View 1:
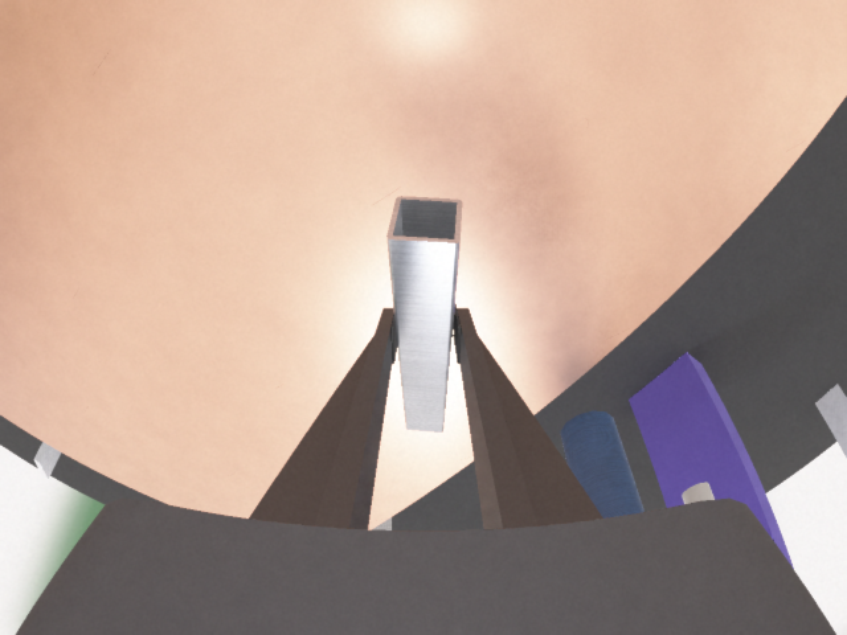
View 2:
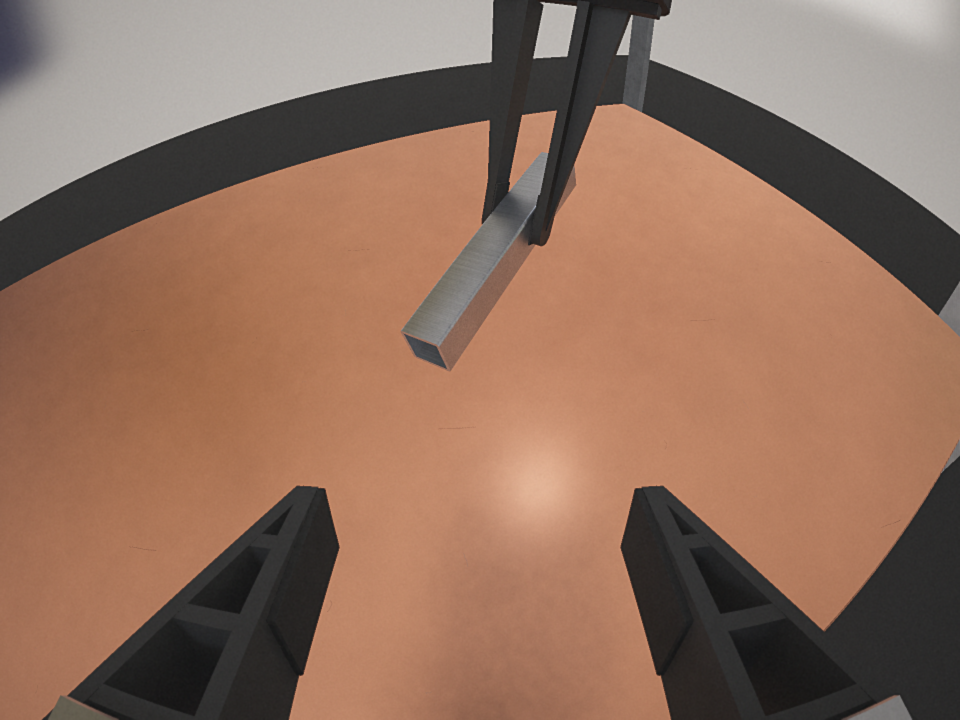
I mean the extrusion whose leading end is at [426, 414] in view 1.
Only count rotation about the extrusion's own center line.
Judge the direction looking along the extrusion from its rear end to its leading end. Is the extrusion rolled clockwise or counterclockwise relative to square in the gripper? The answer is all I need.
clockwise
